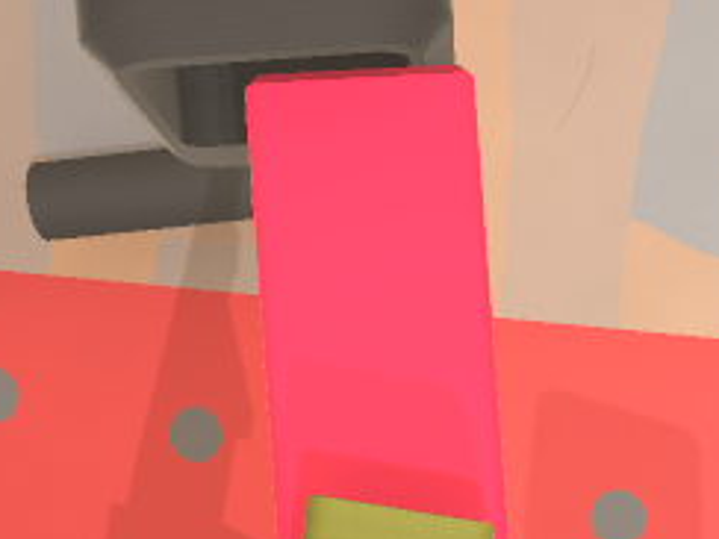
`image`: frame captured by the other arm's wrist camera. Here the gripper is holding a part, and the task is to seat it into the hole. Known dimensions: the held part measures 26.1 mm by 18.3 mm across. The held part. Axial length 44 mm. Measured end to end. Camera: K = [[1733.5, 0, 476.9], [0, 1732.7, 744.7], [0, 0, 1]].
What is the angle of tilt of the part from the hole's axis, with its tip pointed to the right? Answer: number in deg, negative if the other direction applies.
0
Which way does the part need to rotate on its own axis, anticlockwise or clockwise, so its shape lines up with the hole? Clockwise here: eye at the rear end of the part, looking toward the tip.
anticlockwise
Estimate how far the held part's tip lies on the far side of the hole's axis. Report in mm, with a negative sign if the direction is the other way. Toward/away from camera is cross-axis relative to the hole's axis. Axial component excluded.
0.9
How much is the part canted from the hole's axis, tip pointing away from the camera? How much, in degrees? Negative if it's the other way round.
9
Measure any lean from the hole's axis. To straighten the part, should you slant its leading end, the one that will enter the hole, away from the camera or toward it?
toward
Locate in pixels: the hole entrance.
x=286, y=104
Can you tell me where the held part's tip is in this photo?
x=361, y=126
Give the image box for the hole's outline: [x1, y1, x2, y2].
[124, 49, 418, 148]
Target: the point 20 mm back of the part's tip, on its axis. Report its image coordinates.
x=378, y=356
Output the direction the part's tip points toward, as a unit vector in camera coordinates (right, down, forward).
[-0.07, -1.00, 0.02]
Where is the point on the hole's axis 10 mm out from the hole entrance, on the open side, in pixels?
x=296, y=224
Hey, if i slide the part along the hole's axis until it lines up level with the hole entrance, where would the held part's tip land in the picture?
x=359, y=102
